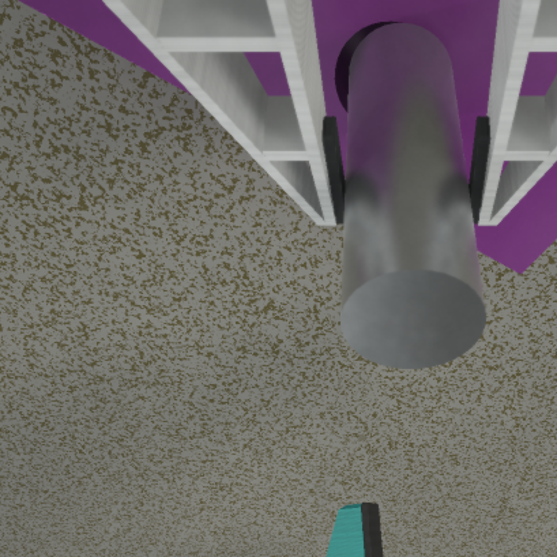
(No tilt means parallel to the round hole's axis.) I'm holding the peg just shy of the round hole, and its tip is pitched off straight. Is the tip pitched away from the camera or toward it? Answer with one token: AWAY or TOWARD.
TOWARD
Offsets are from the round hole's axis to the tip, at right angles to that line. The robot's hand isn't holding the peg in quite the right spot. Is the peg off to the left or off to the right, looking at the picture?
It's off to the right.
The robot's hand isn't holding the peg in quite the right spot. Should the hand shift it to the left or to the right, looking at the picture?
It should shift it to the left.
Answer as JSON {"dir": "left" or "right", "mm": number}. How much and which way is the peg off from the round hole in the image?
{"dir": "right", "mm": 1.9}
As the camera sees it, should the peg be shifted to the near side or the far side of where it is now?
the far side
